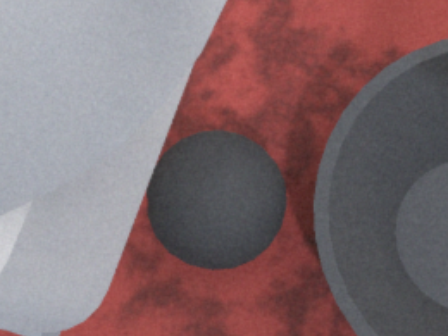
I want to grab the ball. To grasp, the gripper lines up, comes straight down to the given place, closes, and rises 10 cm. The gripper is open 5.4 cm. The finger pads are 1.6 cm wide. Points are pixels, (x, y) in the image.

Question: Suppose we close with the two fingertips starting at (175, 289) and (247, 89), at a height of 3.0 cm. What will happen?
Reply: It slips out of the fingers as they lift.
